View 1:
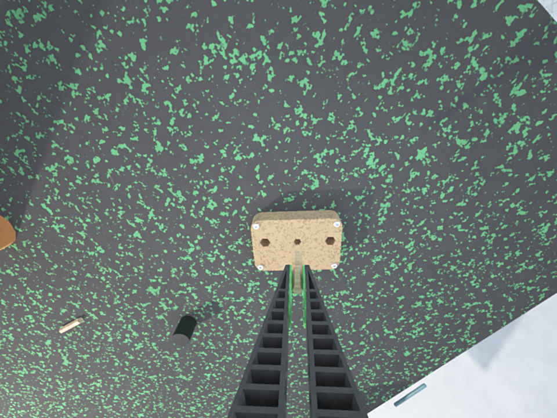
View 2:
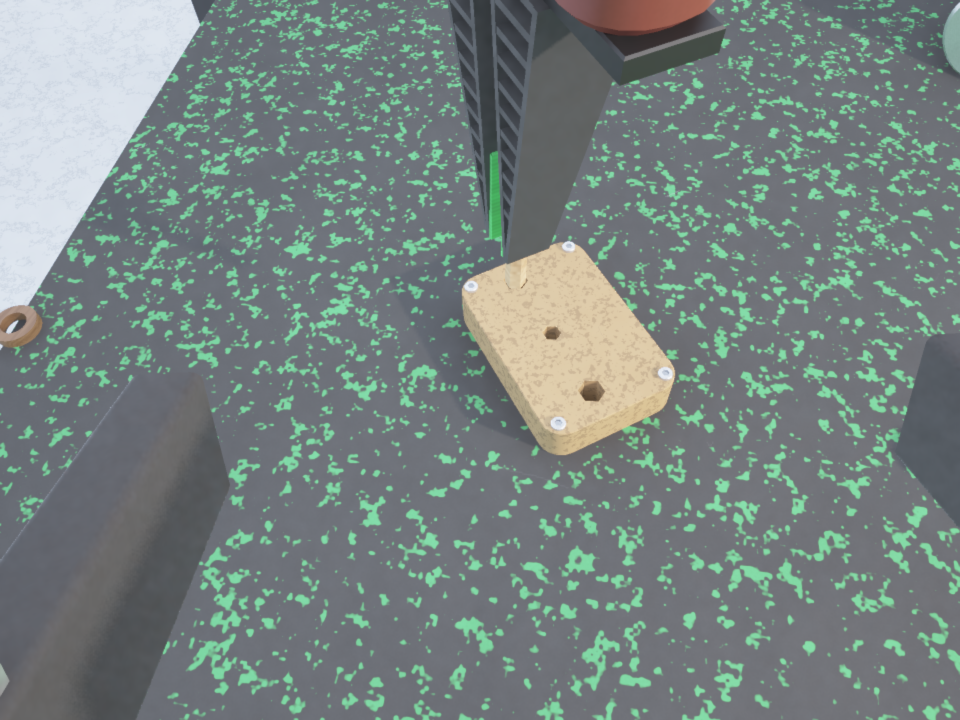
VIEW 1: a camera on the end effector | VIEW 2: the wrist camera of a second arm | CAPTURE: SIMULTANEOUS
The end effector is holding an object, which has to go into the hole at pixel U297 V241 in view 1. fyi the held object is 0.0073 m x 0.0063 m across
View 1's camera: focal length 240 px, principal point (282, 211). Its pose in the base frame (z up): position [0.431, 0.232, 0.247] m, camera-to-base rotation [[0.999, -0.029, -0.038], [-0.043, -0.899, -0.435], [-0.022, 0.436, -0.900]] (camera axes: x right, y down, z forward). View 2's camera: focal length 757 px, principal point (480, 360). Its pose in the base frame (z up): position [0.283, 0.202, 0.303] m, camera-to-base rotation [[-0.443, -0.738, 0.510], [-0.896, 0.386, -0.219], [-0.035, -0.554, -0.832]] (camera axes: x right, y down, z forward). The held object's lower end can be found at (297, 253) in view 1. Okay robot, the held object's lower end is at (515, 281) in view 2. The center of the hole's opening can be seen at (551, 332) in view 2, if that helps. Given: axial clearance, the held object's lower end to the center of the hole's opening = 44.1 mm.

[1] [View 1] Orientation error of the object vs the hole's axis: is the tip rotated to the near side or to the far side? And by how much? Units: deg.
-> near side, 1°

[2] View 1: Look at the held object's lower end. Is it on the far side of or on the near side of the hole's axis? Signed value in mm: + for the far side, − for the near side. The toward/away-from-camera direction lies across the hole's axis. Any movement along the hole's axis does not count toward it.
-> -17.9

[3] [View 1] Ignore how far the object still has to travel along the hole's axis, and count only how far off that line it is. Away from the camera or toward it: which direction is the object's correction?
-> Away from the camera.

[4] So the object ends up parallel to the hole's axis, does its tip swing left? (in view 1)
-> yes

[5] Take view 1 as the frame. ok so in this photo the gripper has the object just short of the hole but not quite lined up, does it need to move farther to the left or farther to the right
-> farther to the right

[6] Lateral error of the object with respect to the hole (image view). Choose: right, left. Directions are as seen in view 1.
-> Left

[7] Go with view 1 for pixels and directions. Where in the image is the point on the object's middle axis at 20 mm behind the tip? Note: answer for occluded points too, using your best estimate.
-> (297, 271)

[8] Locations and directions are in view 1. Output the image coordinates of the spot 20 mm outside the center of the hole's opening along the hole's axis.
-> (298, 254)

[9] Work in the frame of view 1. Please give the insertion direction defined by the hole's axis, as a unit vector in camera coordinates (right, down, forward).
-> [0.02, -0.44, 0.90]

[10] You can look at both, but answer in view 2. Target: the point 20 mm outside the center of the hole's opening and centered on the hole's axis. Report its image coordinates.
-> (554, 302)

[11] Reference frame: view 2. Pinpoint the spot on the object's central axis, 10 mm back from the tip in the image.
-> (516, 263)

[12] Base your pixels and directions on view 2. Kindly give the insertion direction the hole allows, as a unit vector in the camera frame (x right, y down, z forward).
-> [0.03, 0.55, 0.83]

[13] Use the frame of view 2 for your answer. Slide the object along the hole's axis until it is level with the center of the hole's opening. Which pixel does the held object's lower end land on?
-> (514, 352)

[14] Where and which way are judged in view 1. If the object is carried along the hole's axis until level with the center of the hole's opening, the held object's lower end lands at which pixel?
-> (295, 225)
